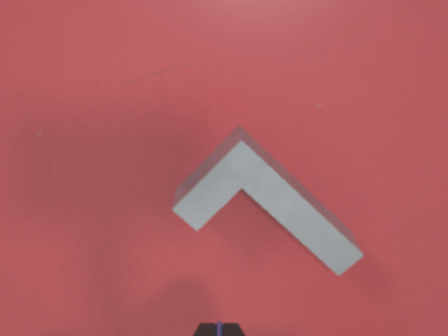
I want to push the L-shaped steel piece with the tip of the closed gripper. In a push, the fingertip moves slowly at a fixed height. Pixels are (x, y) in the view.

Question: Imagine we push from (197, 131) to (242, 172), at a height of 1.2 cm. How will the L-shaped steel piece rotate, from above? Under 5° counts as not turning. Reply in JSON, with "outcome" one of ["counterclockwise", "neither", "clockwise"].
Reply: {"outcome": "neither"}
